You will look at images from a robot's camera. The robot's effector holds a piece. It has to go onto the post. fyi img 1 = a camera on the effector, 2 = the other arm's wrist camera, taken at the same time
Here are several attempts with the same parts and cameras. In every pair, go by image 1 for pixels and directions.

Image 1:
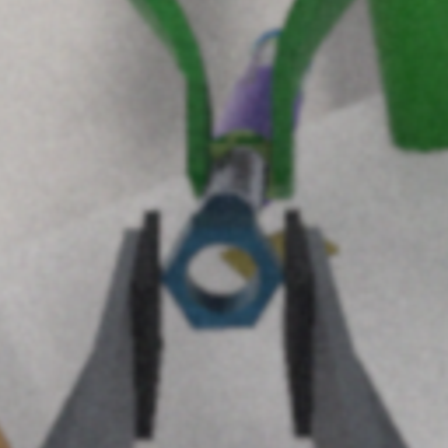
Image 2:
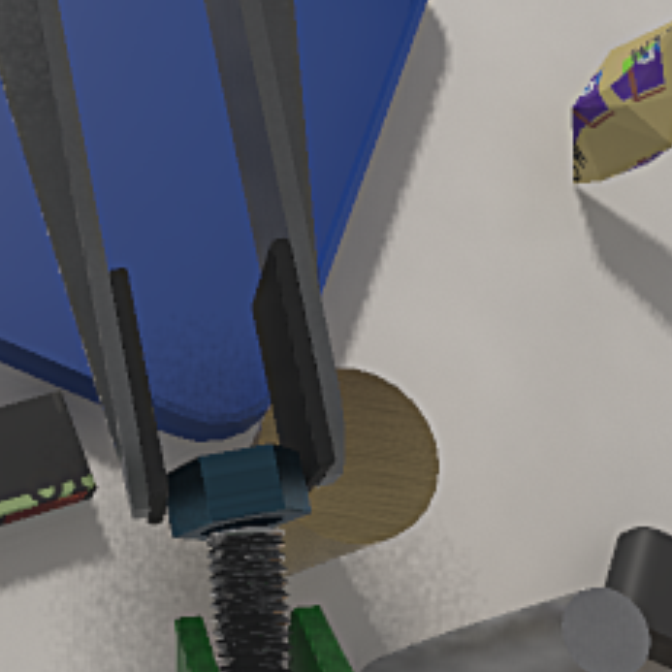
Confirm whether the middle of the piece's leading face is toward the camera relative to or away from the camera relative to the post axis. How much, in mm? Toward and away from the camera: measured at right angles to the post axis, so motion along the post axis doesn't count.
Away, 6 mm

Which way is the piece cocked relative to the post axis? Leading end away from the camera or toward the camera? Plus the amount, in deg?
Away, 4°

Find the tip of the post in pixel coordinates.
[226, 218]

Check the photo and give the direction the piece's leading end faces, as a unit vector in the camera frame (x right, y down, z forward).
[0.01, -0.32, 0.95]

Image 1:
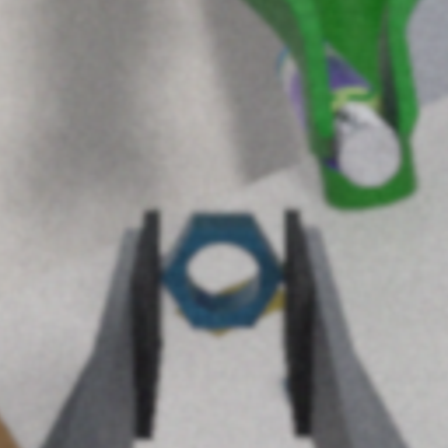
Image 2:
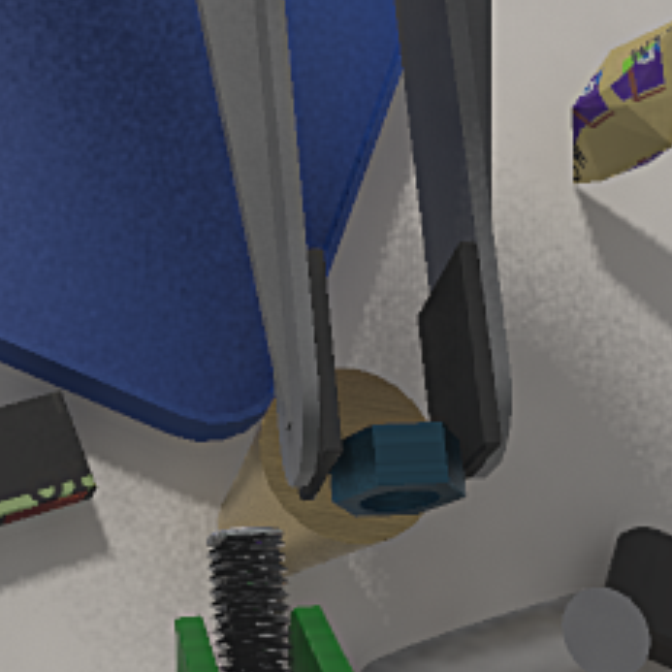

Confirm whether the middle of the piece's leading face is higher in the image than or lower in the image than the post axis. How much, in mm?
Lower, 15 mm

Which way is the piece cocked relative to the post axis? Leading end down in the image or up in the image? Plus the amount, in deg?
Up, 4°

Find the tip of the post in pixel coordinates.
[370, 156]

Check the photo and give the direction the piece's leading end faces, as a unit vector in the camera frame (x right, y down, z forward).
[0.01, -0.32, 0.95]

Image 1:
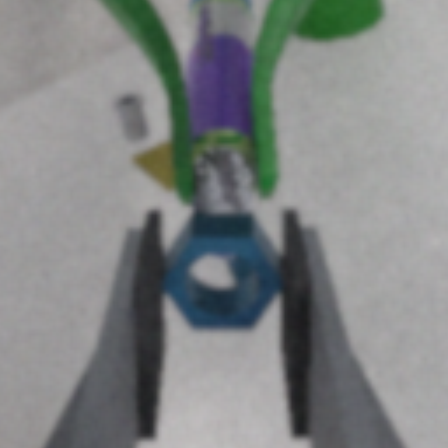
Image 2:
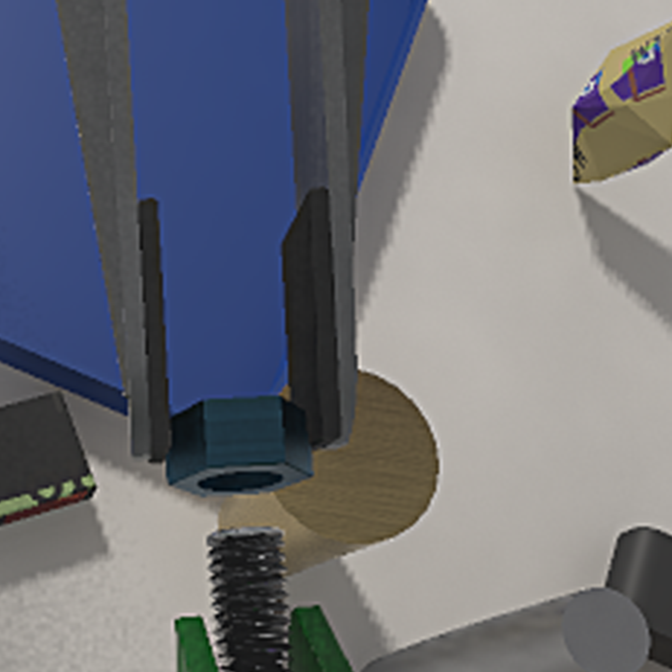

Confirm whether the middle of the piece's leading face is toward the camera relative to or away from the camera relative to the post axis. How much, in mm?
0 mm

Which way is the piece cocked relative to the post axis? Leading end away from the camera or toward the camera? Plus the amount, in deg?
0°

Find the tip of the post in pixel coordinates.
[222, 233]

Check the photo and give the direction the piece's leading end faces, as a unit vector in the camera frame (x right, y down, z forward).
[0.01, -0.48, 0.88]

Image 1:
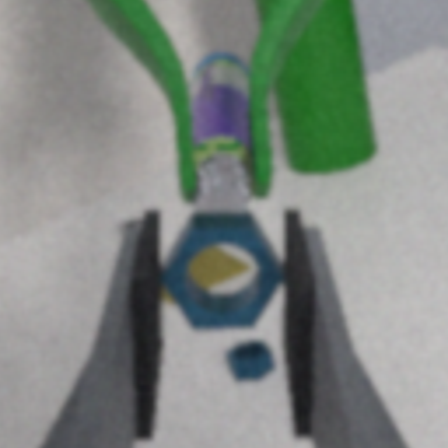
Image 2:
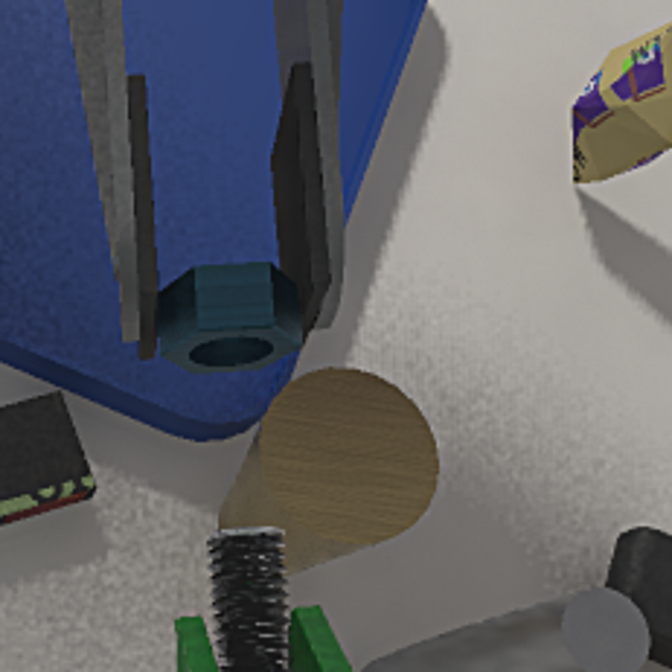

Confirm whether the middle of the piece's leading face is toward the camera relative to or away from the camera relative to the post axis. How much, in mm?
0 mm

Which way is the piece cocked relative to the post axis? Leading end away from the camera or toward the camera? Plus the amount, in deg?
0°

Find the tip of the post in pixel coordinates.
[222, 213]

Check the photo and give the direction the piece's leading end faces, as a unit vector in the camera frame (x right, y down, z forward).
[0.01, -0.32, 0.95]
